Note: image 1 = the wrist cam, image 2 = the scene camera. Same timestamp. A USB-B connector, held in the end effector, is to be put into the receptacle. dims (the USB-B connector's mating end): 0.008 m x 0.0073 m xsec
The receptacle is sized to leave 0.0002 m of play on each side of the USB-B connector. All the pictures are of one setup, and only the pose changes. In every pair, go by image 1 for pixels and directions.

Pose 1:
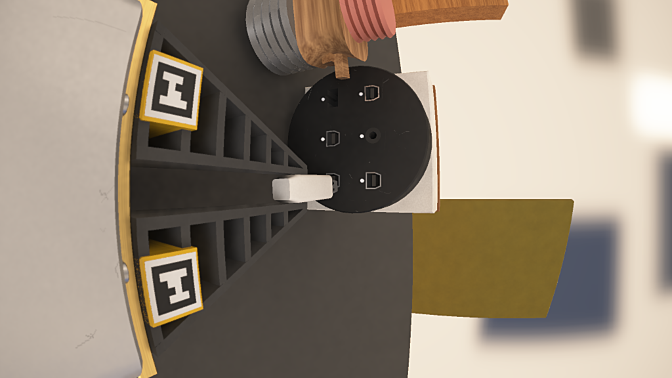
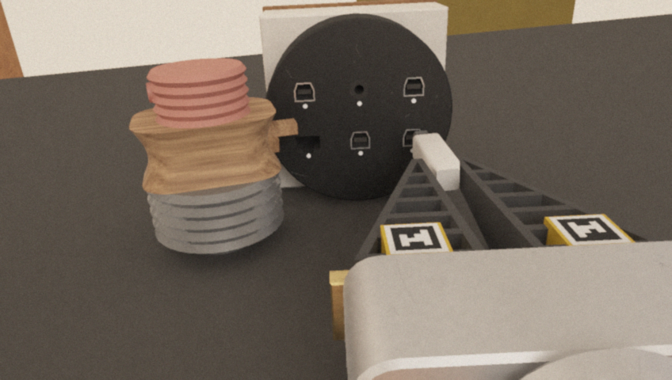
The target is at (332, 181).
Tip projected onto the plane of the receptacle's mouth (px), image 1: (333, 186)
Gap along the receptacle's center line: 2.7 mm

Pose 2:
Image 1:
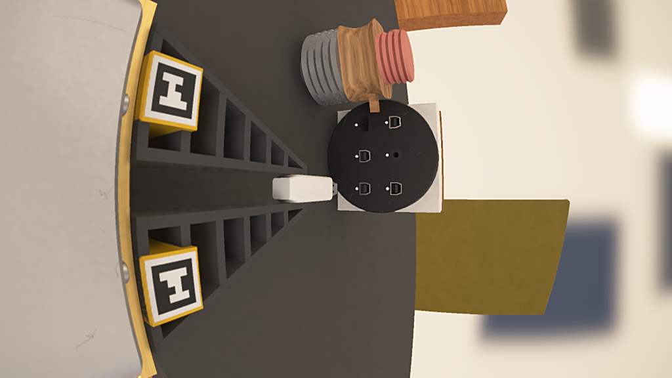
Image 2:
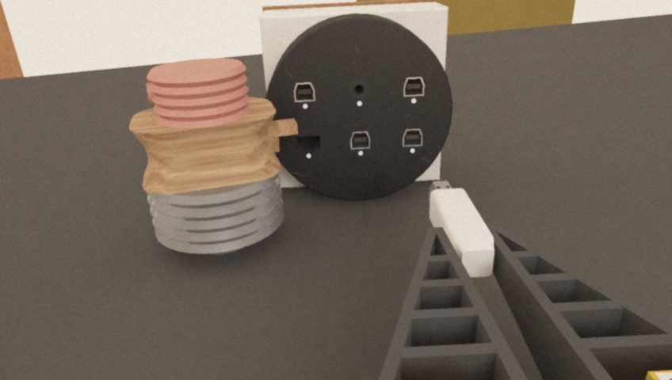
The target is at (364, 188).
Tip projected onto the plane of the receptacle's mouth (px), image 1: (364, 188)
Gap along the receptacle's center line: 60.2 mm

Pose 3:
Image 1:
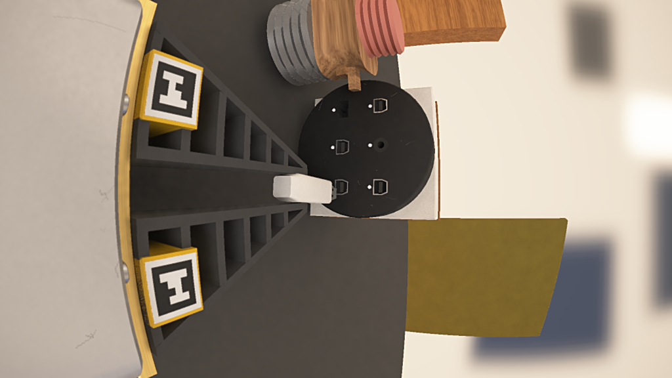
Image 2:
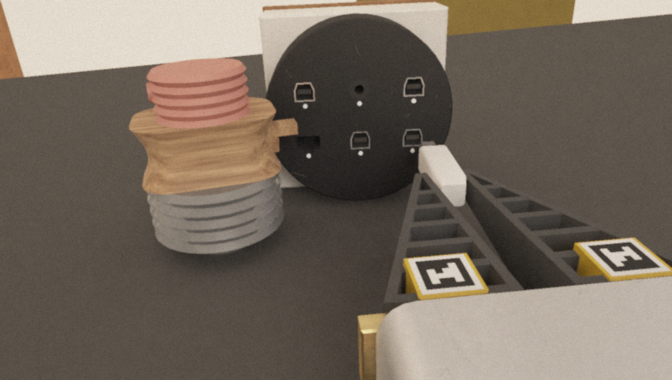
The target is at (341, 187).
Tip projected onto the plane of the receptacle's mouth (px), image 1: (339, 194)
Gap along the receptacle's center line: 12.5 mm

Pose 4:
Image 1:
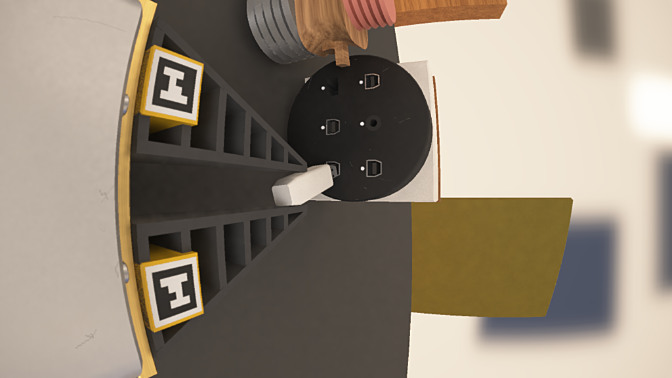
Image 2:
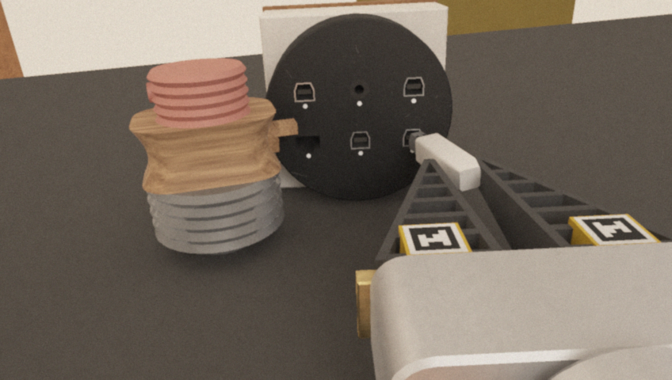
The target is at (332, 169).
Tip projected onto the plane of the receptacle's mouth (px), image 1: (332, 171)
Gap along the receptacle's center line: 1.8 mm

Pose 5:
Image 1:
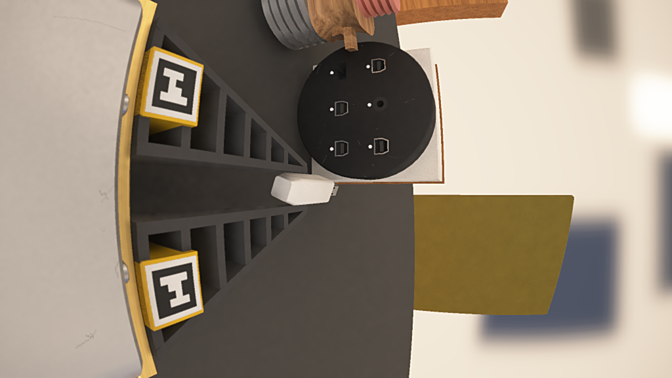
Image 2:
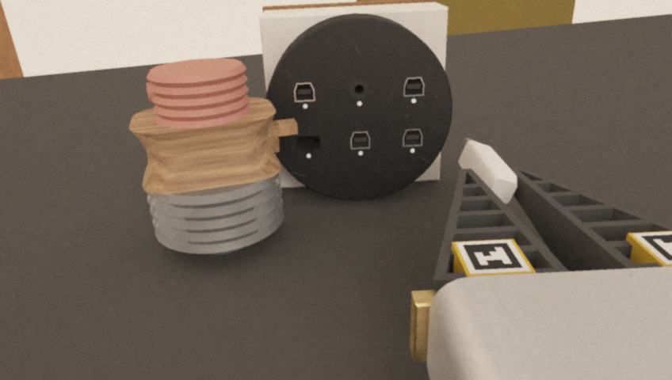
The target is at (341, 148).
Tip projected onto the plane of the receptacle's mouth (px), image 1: (337, 188)
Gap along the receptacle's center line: 8.4 mm
